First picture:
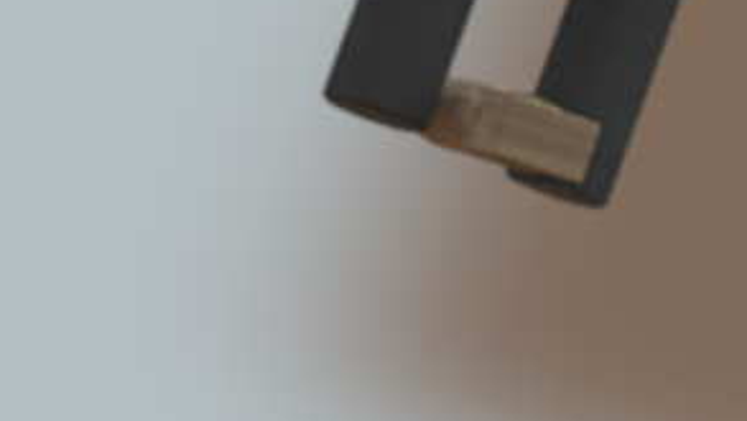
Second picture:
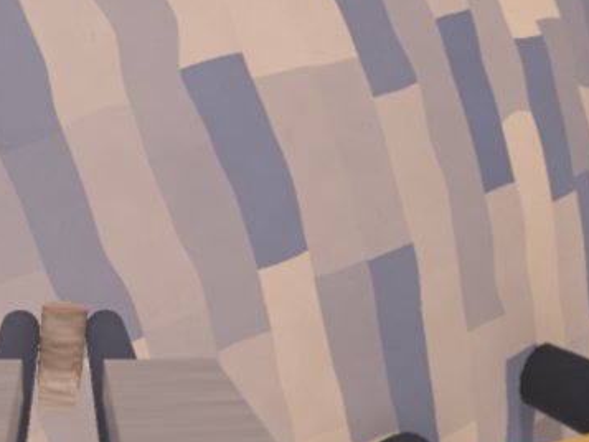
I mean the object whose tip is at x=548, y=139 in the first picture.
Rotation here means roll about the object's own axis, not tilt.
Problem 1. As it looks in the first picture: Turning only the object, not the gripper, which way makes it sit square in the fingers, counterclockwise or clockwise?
Clockwise

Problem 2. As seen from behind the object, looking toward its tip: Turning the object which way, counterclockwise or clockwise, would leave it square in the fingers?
Counterclockwise
